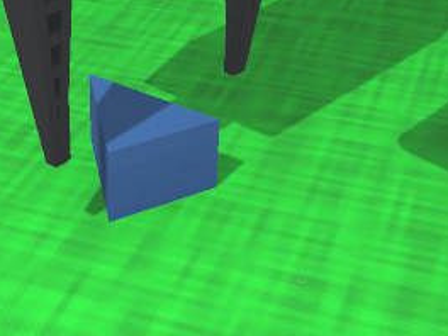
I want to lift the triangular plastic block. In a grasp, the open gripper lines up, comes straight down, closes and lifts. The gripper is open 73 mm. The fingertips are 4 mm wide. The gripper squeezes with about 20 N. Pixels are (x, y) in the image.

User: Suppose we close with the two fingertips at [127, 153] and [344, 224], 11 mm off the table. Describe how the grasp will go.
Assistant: A finger hits the triangular plastic block on the way in.
